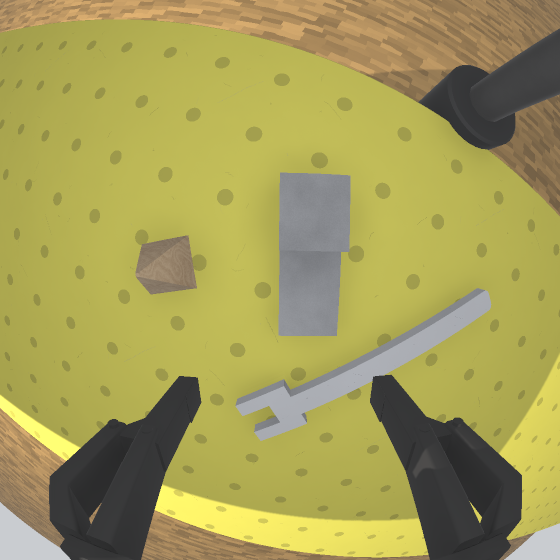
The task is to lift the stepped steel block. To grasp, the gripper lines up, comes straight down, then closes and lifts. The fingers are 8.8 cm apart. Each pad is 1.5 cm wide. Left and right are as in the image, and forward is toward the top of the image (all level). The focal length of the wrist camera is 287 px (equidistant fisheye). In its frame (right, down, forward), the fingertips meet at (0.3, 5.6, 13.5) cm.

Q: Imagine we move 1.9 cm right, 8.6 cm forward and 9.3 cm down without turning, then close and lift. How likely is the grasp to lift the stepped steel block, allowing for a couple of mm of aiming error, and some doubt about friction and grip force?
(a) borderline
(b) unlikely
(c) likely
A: c

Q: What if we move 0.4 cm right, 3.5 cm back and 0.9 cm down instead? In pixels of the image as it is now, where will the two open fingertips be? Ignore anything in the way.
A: (217, 431) and (365, 429)

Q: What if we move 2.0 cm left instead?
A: (164, 386) and (333, 391)

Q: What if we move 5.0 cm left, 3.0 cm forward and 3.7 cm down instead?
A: (138, 311) and (274, 313)

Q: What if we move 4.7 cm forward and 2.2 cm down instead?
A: (203, 292) and (367, 290)
